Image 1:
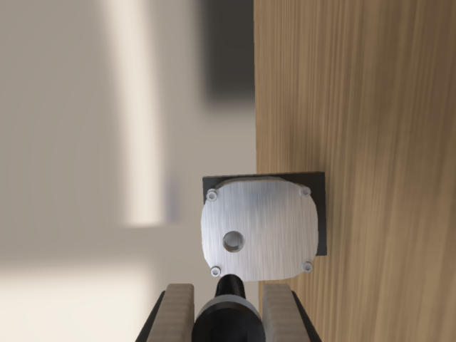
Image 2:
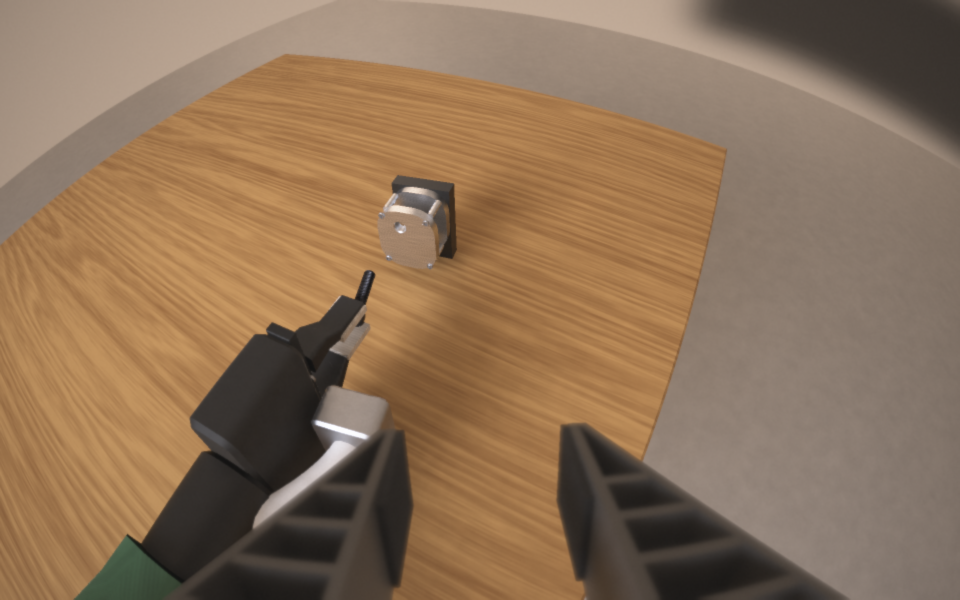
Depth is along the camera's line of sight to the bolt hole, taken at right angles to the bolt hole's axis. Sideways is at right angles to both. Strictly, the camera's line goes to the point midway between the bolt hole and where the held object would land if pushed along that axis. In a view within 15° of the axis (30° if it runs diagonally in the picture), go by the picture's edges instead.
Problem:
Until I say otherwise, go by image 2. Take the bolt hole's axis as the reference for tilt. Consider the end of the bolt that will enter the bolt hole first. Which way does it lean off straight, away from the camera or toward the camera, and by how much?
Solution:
Away from the camera, 7°
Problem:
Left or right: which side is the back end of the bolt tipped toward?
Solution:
Right
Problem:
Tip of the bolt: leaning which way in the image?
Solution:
Left
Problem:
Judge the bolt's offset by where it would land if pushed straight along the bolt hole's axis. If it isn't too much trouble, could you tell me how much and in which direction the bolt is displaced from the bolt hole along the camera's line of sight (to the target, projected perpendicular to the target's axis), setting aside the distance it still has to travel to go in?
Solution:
2.8 mm toward the camera
